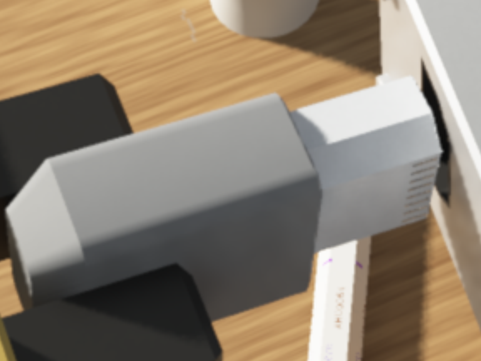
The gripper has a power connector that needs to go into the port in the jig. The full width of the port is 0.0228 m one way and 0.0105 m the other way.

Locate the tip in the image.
(419, 154)
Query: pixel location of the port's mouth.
(435, 141)
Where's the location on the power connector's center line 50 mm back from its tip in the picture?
(50, 269)
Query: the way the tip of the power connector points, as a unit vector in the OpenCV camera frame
[0.91, -0.25, 0.33]
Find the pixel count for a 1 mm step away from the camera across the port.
1.3
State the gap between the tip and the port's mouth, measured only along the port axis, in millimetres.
2.8 mm
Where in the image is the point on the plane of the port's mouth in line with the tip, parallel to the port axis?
(439, 148)
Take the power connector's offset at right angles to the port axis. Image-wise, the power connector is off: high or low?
Low
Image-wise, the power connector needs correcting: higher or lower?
Higher
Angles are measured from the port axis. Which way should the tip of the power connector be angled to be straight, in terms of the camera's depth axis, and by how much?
Toward the camera, 8°
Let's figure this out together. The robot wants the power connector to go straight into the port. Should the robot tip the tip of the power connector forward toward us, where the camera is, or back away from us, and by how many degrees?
Forward toward us, 8 degrees.
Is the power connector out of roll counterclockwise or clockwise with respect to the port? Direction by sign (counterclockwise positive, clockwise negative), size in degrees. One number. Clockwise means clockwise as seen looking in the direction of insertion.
0
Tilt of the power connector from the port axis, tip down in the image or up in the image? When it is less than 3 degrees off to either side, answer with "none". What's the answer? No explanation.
none
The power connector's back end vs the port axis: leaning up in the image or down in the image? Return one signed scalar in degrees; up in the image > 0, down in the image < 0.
-1
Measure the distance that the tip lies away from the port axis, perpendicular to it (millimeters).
1.7 mm
